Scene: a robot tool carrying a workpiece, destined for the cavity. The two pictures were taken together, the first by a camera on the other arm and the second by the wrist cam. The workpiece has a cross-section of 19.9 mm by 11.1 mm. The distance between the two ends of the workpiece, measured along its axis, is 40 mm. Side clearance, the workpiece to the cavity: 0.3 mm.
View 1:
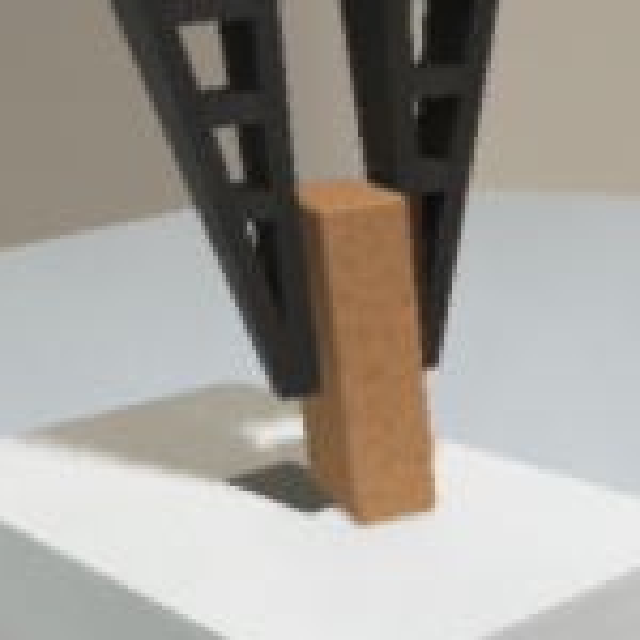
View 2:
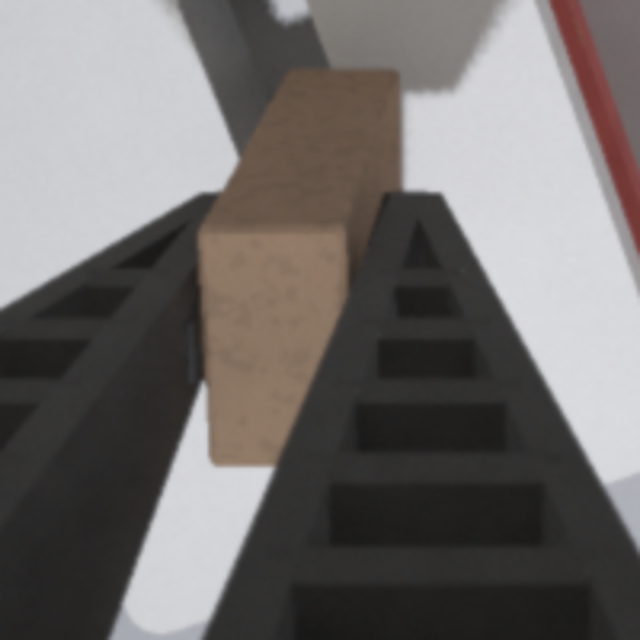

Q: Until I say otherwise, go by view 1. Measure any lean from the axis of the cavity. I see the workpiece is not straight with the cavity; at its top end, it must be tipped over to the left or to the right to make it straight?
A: It must be tipped to the right.
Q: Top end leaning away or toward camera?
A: toward
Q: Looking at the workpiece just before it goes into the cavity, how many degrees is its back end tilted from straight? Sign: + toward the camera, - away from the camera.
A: +2°
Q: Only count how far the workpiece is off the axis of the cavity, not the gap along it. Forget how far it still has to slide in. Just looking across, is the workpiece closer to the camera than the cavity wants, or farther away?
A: closer
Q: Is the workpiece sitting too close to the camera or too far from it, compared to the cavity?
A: Too close
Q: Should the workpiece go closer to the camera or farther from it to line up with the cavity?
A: Farther
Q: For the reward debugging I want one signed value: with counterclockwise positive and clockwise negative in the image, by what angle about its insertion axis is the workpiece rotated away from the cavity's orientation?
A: -19°
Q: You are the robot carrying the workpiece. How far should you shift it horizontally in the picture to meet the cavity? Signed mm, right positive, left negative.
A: -9.9 mm
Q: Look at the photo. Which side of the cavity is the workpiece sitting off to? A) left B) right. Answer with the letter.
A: B
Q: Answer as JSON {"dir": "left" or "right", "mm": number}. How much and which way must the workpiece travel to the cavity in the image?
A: {"dir": "left", "mm": 9.9}
